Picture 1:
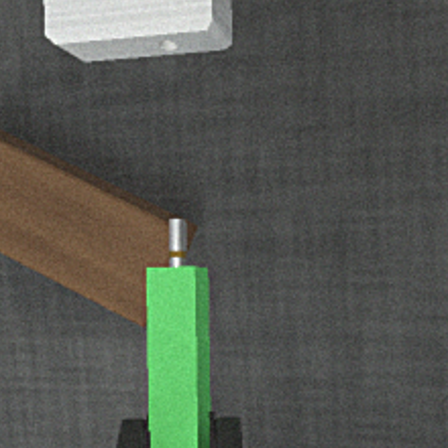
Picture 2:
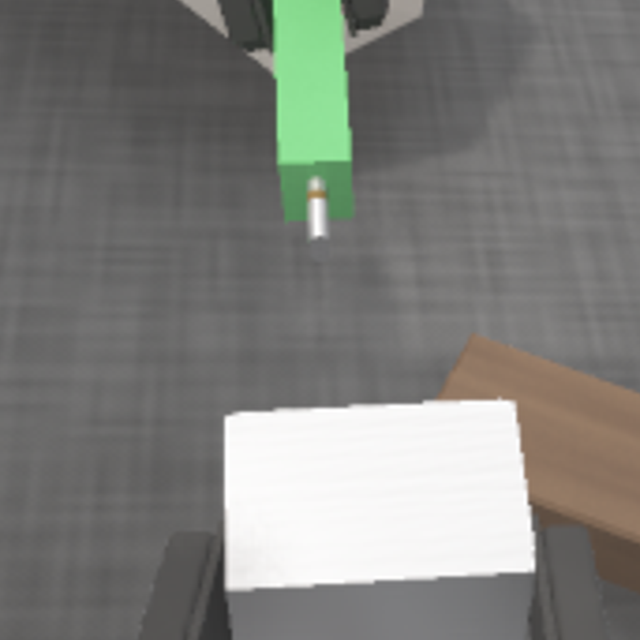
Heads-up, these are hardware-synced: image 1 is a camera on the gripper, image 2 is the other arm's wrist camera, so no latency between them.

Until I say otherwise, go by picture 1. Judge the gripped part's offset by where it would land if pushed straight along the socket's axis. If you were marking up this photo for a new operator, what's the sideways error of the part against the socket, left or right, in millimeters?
Right, 0.6 mm

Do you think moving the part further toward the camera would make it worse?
No

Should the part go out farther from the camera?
No

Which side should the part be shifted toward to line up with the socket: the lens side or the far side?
the lens side

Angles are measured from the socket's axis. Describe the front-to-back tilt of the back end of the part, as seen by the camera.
Leaning toward the camera
